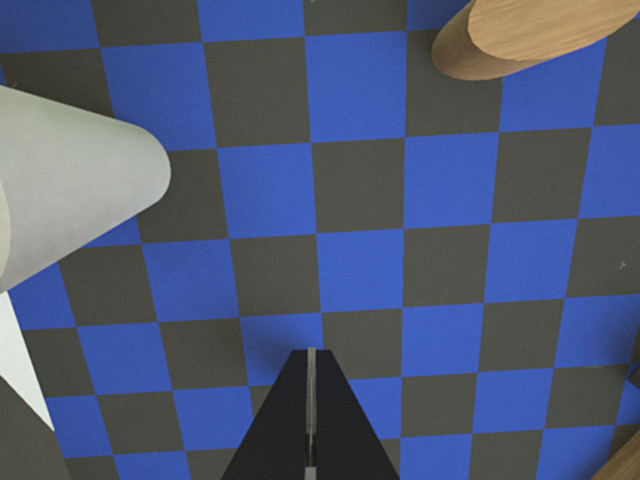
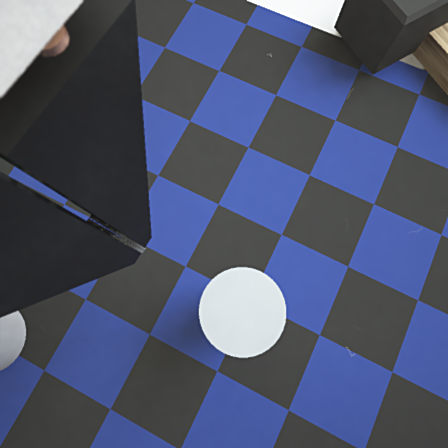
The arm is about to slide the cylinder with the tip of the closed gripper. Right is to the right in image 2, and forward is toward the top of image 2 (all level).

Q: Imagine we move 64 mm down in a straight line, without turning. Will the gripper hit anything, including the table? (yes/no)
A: no
